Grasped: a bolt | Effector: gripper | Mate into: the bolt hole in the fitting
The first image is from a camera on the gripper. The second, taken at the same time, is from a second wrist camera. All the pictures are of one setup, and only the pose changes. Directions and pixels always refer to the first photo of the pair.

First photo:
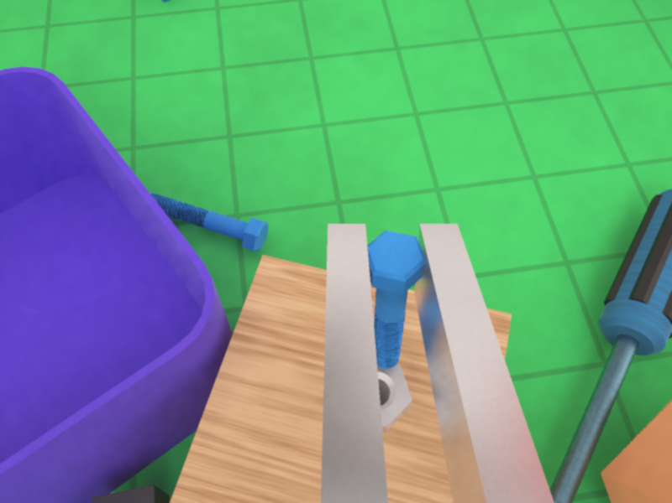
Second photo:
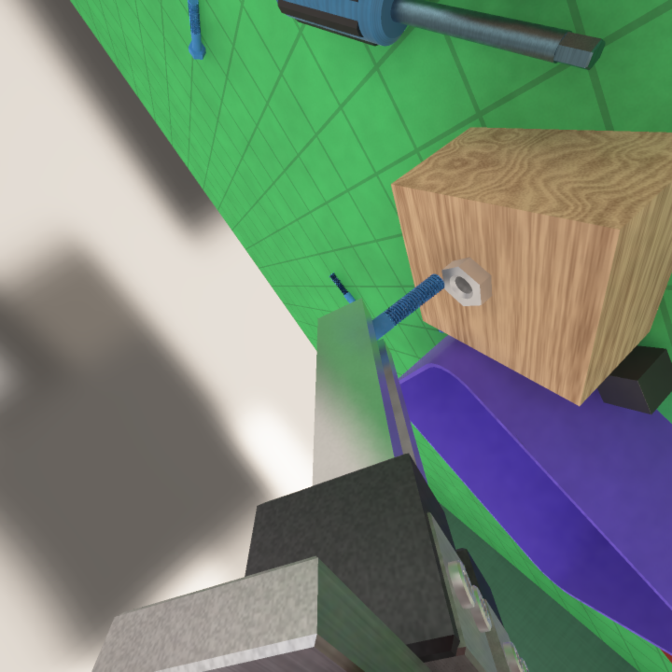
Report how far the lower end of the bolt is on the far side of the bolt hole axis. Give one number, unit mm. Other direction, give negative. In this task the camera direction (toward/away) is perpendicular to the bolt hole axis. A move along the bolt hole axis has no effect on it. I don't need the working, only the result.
9.9
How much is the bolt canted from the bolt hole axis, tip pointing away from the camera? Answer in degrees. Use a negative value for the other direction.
-5
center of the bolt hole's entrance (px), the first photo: [375, 390]
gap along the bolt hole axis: 1.9 mm

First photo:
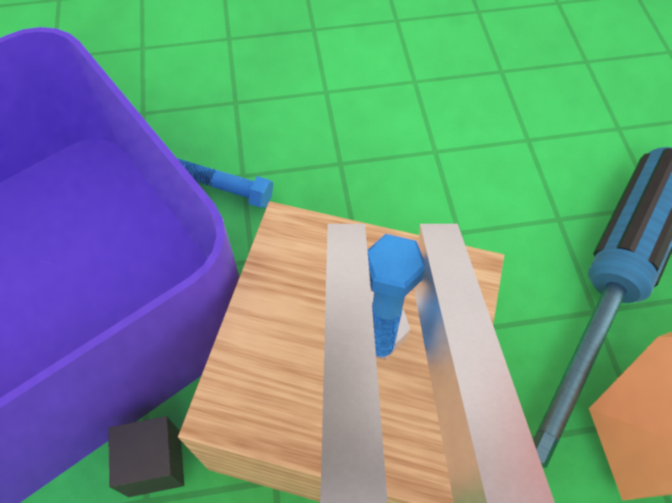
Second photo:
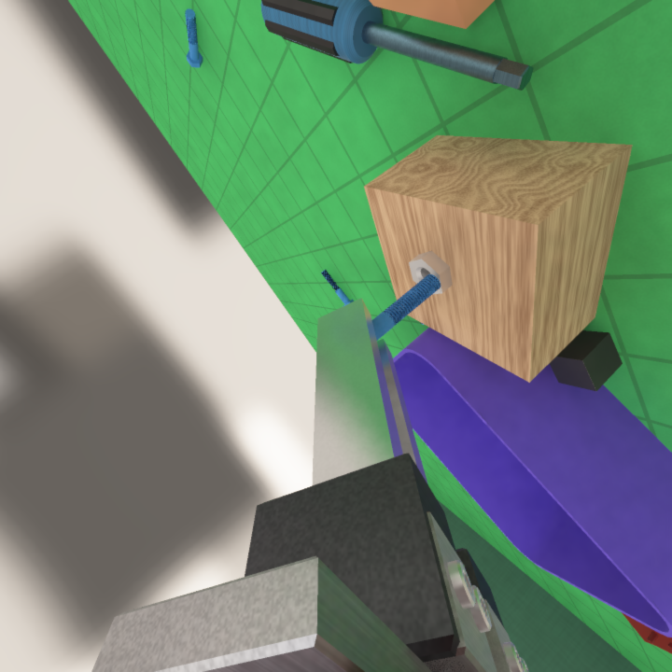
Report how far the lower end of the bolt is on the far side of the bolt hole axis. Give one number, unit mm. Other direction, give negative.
-8.5
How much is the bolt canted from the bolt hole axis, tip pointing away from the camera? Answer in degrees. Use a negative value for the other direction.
0
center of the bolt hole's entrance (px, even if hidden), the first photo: [376, 320]
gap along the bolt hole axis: 2.6 mm

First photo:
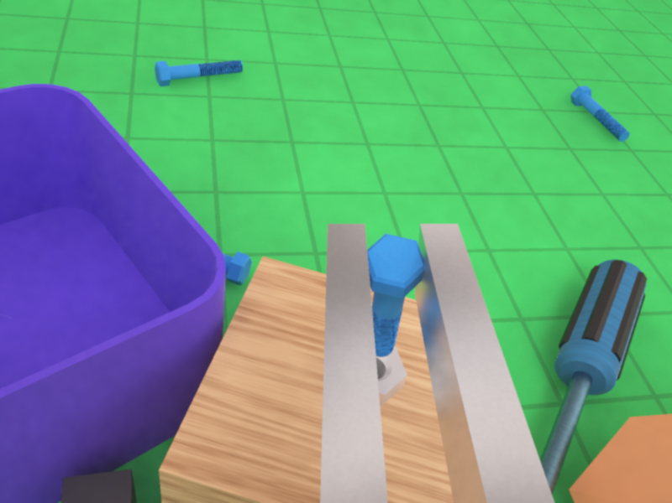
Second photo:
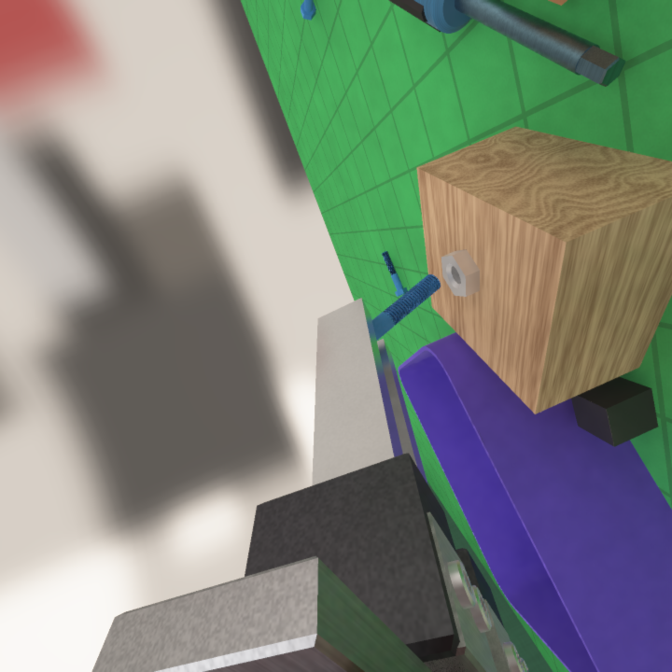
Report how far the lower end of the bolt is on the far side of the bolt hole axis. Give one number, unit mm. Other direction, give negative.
1.6
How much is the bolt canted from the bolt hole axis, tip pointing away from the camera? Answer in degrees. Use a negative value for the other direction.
18
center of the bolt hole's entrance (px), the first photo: [373, 365]
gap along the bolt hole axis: 8.2 mm

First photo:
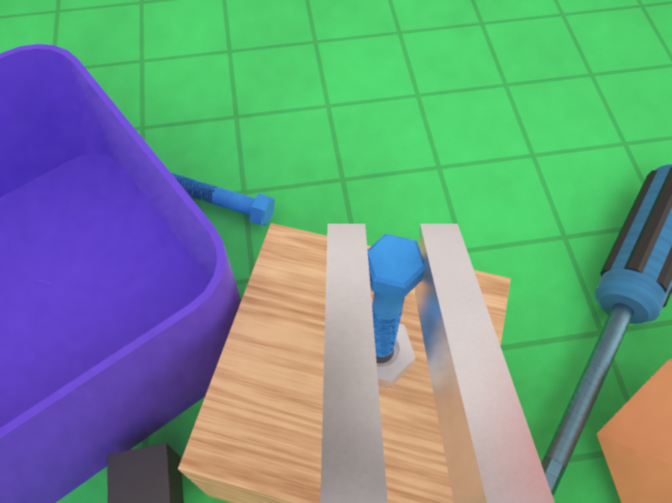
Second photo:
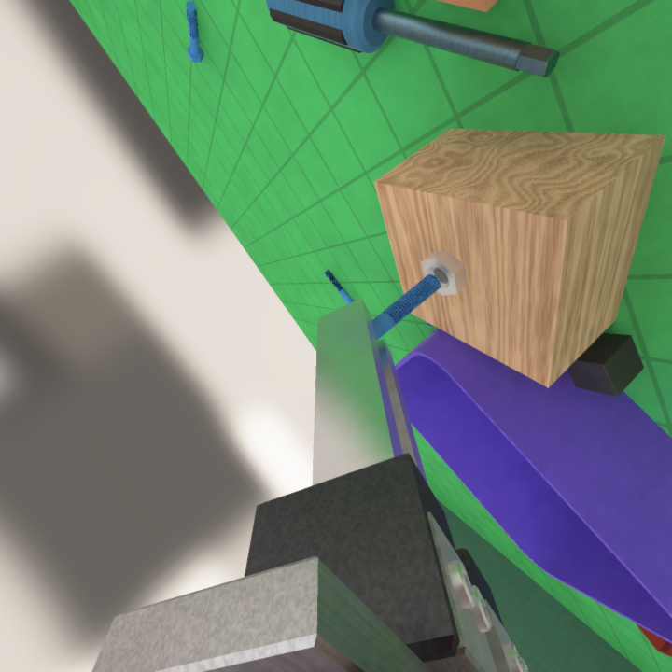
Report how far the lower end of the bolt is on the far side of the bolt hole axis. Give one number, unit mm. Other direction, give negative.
0.0
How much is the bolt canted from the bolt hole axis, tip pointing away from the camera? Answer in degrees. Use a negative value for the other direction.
0
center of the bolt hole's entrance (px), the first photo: [380, 348]
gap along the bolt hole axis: 2.8 mm

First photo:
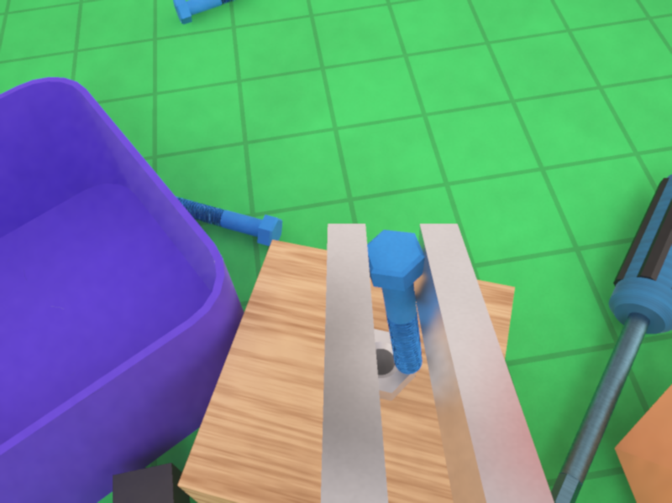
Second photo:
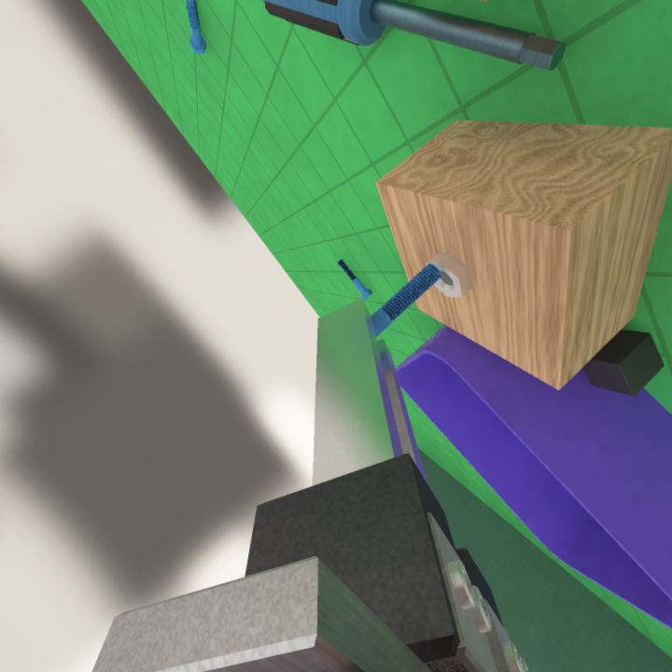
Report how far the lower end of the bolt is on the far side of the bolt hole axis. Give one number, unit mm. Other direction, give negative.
-1.7
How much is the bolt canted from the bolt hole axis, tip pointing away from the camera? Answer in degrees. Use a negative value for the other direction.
-5
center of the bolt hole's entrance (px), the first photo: [380, 359]
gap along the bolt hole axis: 3.0 mm
